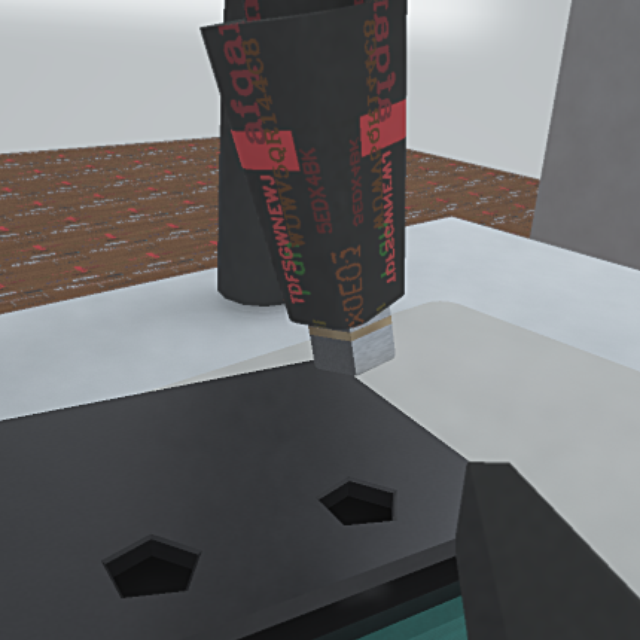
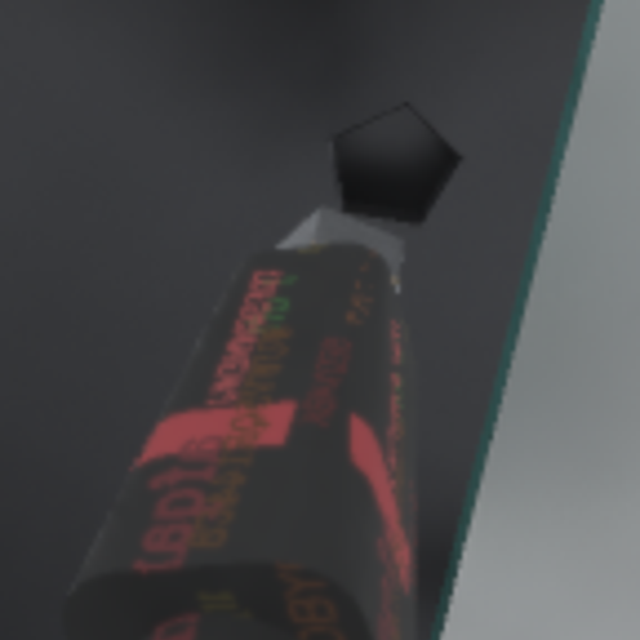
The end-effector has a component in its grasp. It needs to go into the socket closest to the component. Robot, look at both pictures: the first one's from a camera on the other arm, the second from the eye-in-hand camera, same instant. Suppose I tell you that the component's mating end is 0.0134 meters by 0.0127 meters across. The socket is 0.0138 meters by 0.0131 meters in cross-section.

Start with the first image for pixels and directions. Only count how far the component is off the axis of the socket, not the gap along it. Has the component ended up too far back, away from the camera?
Yes
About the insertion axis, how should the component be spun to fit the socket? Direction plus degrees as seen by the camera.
CW 22.7°
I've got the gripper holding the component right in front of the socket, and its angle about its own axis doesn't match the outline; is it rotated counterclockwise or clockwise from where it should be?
It's rotated 22.7° counterclockwise from where it should be.
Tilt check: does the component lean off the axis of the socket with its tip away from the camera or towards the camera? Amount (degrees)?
away, 2.0°
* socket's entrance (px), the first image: (360, 501)
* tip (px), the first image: (355, 358)
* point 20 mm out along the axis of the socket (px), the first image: (370, 399)
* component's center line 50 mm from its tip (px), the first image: (309, 39)
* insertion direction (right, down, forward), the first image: [-0.08, 0.91, 0.41]
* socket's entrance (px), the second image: (392, 171)
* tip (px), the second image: (339, 264)
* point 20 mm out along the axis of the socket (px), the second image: (397, 253)
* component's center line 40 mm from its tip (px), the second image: (271, 567)
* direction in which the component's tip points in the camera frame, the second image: [0.20, -0.60, 0.77]
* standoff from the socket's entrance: 25.1 mm
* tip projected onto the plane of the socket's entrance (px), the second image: (340, 160)
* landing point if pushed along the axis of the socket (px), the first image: (343, 484)
